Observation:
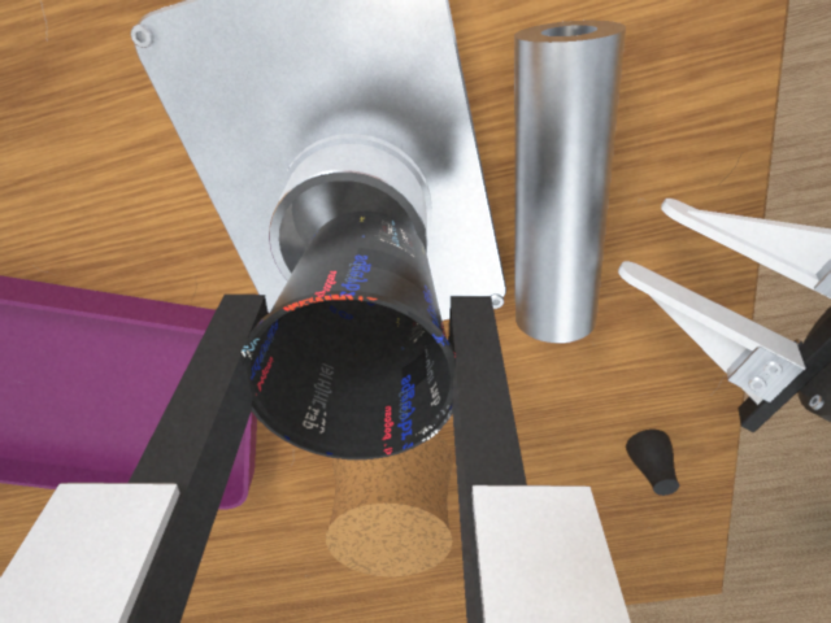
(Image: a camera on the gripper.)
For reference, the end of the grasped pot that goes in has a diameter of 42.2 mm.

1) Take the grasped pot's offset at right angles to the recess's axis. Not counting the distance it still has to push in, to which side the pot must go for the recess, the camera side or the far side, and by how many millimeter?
To the camera side, 5.7 mm.

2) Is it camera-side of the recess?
No.

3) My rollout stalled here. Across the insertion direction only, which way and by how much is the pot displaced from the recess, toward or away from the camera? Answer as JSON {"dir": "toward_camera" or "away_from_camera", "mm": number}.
{"dir": "away_from_camera", "mm": 5.7}

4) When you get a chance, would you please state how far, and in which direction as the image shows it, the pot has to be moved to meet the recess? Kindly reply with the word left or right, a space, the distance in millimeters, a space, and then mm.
left 7.6 mm
